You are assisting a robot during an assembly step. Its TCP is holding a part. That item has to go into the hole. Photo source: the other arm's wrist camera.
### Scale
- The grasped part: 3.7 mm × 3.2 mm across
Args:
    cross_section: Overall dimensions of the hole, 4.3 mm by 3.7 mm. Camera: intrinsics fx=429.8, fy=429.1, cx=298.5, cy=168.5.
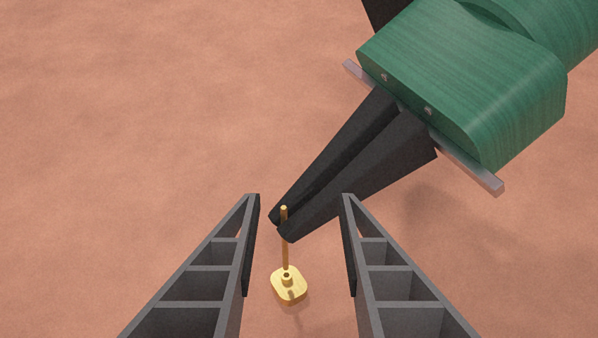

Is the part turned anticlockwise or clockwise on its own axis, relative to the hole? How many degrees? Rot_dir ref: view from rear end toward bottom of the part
Can't tell exactly from this view: somewhere between 37° clockwise and 9° anticlockwise. A closer look or another angle would help.
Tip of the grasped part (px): [285, 268]
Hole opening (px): [286, 274]
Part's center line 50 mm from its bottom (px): [284, 217]
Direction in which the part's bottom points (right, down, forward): [0.00, 0.72, 0.70]
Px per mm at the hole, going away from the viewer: 1.4
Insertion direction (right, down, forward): [0.02, 0.71, 0.71]
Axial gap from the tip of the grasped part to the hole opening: 8.6 mm
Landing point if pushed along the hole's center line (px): [286, 275]
